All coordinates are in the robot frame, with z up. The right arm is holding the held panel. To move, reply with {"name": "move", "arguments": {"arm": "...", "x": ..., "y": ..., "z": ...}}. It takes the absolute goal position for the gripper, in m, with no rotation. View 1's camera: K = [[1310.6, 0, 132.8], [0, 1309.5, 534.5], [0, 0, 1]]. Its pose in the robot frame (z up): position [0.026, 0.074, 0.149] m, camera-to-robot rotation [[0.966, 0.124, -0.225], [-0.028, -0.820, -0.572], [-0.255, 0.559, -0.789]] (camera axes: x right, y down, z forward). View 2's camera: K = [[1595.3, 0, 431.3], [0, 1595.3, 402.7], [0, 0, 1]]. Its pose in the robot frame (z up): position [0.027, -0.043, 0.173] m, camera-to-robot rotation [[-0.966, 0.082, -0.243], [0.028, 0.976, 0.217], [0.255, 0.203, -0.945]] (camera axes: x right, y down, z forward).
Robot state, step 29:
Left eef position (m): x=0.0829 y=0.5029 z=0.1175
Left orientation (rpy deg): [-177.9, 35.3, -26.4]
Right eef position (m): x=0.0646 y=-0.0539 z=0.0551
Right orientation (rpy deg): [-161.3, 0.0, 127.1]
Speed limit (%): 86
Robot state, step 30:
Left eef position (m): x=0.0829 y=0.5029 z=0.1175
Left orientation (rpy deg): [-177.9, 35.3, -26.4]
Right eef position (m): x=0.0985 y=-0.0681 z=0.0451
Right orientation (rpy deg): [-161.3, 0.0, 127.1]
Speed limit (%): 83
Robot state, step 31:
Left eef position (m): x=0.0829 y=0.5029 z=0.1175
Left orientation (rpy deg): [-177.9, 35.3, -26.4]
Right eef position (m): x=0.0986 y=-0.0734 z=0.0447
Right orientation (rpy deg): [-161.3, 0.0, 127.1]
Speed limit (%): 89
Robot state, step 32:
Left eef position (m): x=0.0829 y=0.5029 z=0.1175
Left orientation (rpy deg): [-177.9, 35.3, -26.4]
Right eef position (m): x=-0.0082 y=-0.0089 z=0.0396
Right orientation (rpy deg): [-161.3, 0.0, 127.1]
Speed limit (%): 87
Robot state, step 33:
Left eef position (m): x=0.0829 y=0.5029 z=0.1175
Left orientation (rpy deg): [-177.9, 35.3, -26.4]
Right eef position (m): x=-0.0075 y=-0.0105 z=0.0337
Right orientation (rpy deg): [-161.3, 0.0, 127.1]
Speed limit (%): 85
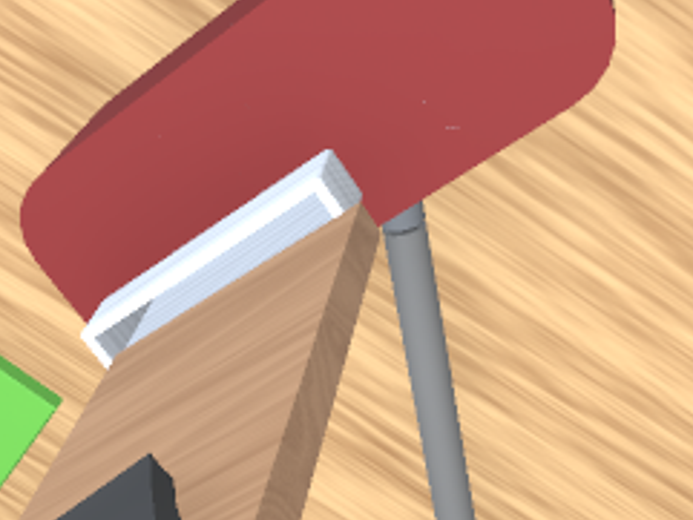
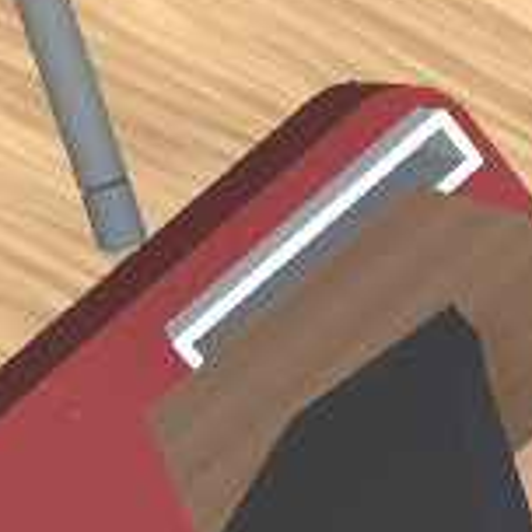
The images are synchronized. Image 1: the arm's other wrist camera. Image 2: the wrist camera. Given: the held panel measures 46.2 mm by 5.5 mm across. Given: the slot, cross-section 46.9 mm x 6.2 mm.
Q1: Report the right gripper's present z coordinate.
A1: 0.0337
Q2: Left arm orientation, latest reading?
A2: [-177.9, 35.3, -26.4]
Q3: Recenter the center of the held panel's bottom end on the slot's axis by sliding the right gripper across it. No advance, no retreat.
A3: {"name": "move", "arguments": {"arm": "right", "x": -0.0160, "y": -0.0162, "z": 0.0337}}
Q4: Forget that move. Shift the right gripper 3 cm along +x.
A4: {"name": "move", "arguments": {"arm": "right", "x": 0.0225, "y": -0.0105, "z": 0.0337}}
